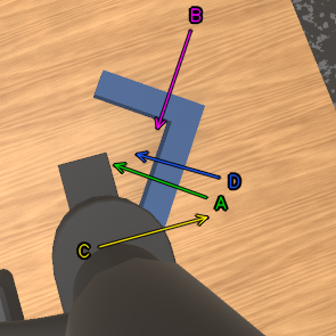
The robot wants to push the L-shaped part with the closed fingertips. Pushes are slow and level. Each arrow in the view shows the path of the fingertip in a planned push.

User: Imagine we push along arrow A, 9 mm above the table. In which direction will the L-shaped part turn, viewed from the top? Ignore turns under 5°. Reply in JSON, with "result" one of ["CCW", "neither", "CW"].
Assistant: {"result": "CW"}
